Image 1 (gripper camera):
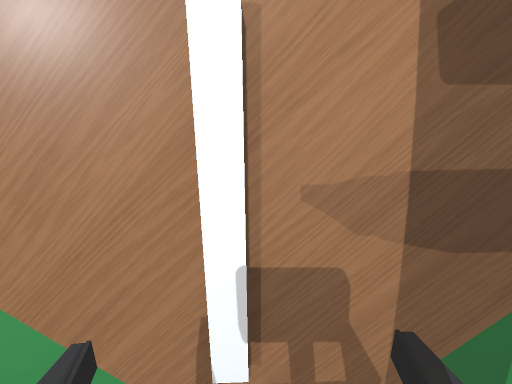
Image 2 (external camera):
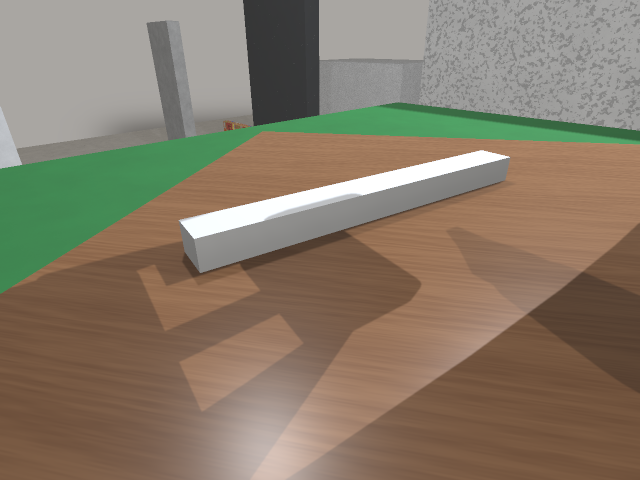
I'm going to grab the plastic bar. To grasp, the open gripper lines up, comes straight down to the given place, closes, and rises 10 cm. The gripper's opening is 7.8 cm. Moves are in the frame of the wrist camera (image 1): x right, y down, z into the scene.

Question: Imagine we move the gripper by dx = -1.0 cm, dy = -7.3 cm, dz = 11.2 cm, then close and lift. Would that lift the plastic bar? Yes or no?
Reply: Yes

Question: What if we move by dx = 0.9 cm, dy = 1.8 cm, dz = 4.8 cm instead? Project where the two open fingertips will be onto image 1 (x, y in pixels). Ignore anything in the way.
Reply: [171, 348] and [372, 340]

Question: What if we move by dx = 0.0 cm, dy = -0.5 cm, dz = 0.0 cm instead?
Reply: [95, 335] and [393, 325]
